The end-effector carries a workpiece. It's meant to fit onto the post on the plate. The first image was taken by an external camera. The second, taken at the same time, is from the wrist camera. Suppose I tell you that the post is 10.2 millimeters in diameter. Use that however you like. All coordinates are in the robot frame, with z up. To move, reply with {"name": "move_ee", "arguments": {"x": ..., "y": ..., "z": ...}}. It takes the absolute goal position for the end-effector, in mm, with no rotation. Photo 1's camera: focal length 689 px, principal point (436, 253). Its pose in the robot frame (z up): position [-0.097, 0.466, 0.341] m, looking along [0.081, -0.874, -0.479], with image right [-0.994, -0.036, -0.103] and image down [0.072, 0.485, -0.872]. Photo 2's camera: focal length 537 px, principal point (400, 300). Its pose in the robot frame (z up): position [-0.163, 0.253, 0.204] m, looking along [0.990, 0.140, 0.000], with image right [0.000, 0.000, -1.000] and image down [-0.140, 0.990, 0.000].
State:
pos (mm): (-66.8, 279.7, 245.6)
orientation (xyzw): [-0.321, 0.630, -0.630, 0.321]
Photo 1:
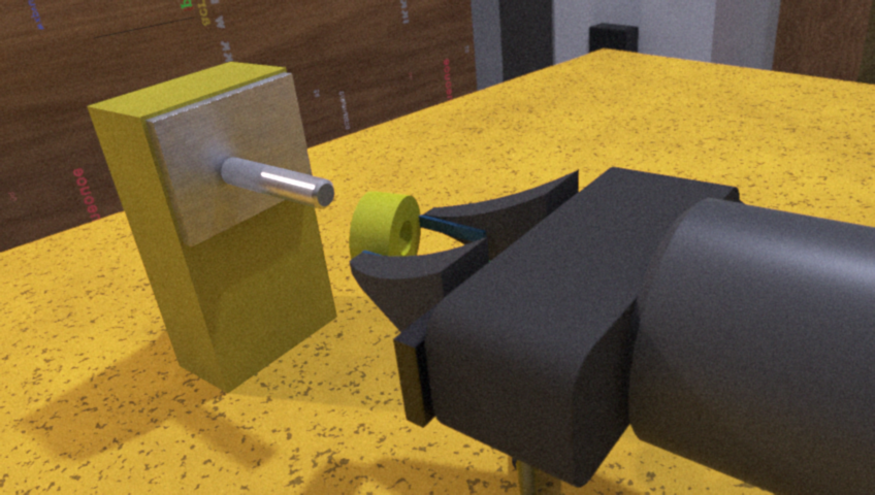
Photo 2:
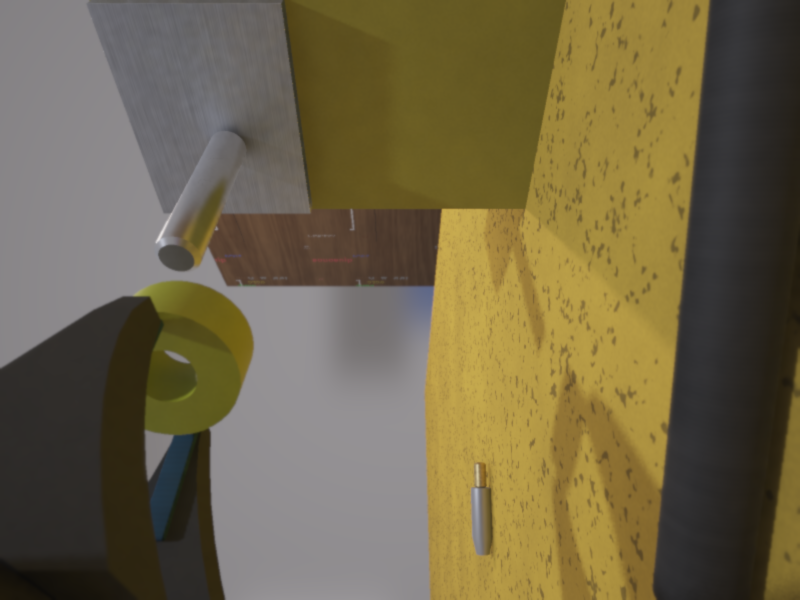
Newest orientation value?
[-0.321, 0.630, -0.630, 0.321]

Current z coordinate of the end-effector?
245.6
